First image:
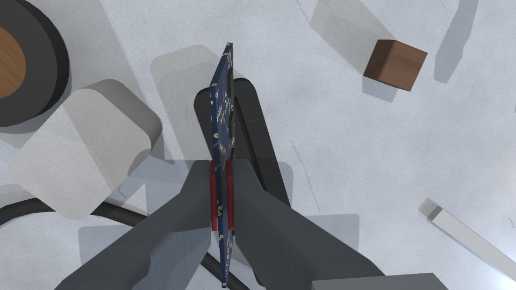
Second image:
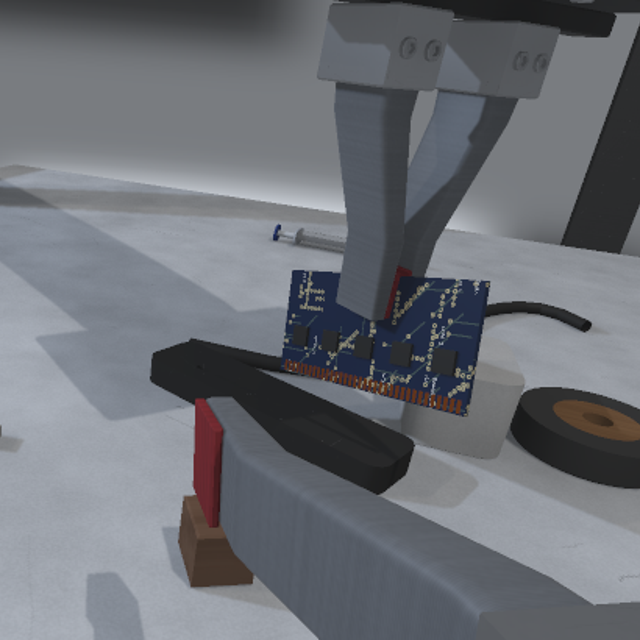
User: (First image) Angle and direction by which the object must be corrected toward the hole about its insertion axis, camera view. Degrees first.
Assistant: 17° counterclockwise
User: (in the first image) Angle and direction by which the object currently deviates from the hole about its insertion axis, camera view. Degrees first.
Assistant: 17° clockwise
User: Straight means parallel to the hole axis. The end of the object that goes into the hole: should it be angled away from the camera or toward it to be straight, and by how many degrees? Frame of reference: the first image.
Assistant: Away from the camera, 13°
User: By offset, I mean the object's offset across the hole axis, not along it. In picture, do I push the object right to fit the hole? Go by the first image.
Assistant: Yes
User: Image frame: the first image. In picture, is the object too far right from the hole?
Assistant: No
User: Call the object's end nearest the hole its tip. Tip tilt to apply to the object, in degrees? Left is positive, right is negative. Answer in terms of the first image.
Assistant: +12°
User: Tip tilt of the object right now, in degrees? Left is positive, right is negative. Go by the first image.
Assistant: -12°
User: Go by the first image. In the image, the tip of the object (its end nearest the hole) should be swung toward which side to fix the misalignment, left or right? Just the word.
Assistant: left
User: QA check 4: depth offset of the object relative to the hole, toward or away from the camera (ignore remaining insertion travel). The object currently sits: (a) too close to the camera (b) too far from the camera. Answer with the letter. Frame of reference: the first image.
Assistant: a
